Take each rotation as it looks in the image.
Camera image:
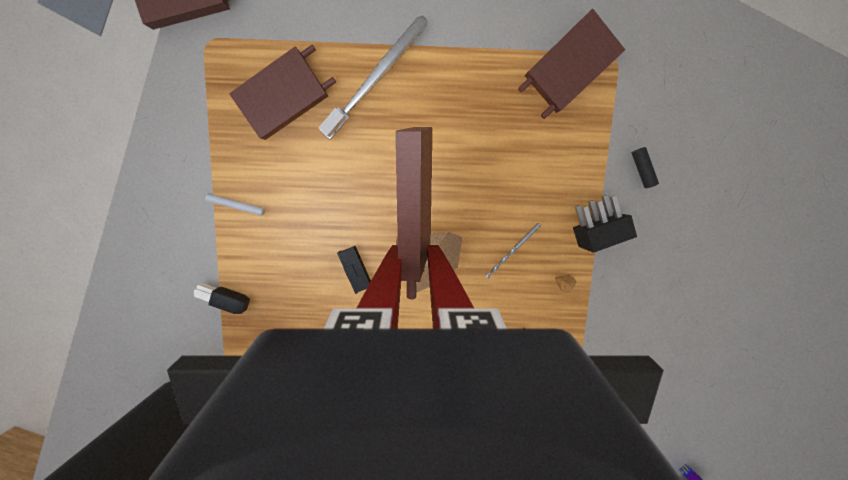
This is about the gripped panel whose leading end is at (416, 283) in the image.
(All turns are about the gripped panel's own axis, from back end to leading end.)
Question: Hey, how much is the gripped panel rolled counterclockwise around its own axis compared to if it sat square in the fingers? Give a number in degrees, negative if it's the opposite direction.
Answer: -9.1
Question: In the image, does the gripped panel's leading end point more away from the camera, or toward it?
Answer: Away
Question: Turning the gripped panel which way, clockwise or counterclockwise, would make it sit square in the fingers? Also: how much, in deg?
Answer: 9.1° counterclockwise
